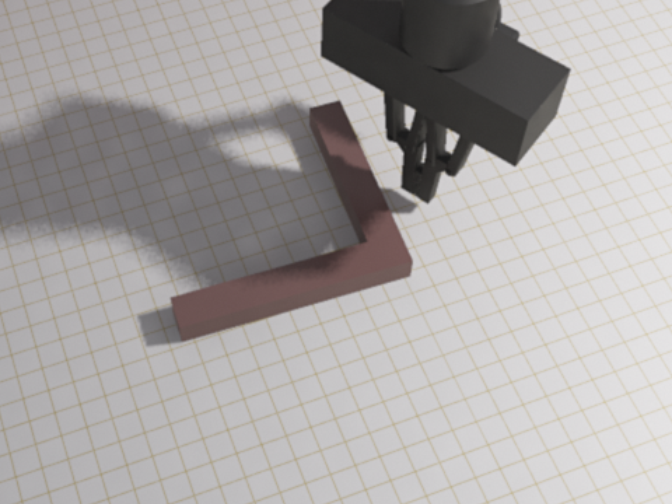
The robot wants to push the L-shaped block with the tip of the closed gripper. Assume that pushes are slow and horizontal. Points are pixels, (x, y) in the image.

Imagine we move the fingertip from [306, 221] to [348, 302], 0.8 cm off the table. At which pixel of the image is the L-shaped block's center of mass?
[319, 237]

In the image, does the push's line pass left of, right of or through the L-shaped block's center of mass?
Through it

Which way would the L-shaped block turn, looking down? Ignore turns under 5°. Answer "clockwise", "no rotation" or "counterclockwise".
no rotation
